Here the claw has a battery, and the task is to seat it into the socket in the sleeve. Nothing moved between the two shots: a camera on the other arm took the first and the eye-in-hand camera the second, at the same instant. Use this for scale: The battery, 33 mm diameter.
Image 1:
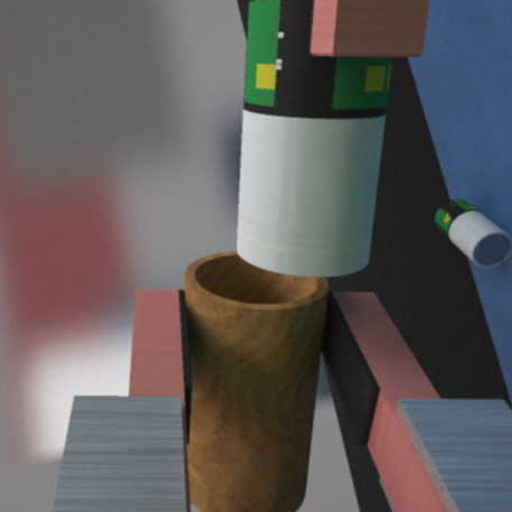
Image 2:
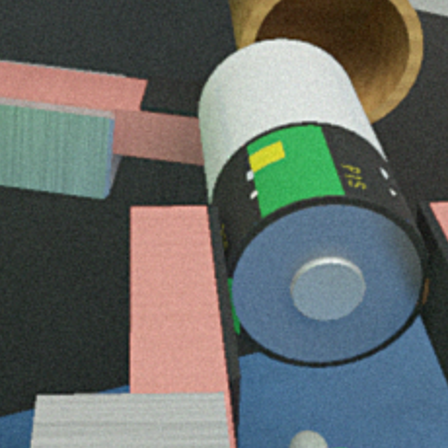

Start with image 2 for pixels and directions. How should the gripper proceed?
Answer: Shift the battery 14.7 mm right and 3.8 mm closer to the camera. Then guide it straight in.
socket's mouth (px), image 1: (255, 276)
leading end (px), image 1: (301, 253)
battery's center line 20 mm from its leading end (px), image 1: (307, 177)
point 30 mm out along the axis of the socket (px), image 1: (262, 173)
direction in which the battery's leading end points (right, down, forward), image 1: [-0.01, 0.96, 0.28]
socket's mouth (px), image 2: (331, 53)
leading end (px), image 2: (276, 111)
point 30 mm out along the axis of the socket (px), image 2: (354, 115)
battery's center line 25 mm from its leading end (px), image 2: (293, 170)
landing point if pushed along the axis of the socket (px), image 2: (271, 87)
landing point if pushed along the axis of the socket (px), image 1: (297, 295)
